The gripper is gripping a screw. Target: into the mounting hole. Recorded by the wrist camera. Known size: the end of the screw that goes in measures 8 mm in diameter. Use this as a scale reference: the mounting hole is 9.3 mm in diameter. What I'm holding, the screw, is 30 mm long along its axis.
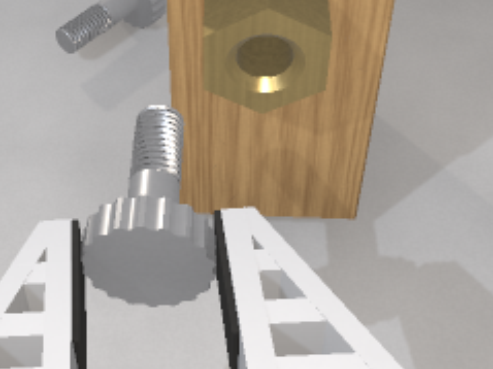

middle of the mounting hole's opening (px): x=264, y=64
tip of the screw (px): x=160, y=120
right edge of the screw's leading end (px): x=183, y=121
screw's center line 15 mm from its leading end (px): x=154, y=190
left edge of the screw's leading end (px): x=136, y=120
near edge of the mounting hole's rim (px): x=266, y=42
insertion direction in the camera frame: [0.17, -0.71, 0.68]
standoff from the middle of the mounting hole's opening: 10.5 mm
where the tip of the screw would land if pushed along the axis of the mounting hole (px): x=164, y=77

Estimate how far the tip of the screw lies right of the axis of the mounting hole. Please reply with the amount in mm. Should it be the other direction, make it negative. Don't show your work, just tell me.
-16.5

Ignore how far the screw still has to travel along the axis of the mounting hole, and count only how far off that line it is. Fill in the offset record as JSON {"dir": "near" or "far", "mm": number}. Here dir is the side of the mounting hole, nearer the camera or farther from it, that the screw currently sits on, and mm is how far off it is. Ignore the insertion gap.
{"dir": "far", "mm": 3.4}
